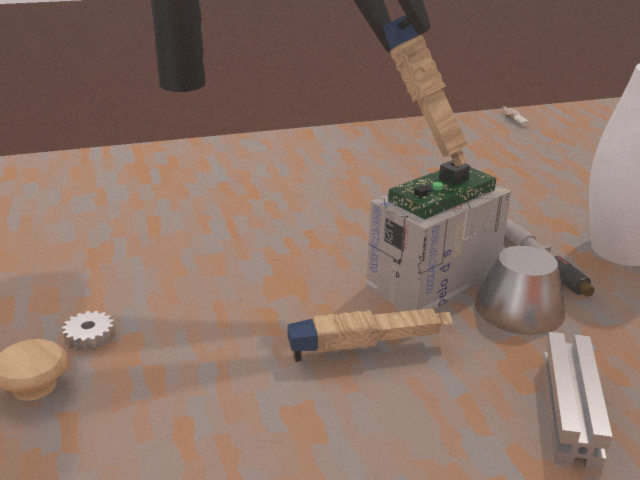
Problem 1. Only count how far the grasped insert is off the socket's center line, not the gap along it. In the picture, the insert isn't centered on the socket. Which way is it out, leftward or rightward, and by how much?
Rightward, 3.5 mm

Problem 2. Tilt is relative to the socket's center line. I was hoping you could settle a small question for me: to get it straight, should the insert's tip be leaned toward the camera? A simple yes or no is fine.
No

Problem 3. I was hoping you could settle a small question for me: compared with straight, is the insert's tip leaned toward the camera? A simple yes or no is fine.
Yes

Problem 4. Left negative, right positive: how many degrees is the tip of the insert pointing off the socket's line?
31°

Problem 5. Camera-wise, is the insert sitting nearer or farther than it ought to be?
nearer

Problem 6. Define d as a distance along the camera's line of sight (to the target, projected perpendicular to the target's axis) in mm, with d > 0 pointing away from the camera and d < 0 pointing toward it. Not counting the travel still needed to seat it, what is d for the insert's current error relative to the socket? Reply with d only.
-6.4

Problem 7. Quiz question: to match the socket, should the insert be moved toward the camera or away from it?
Away from it
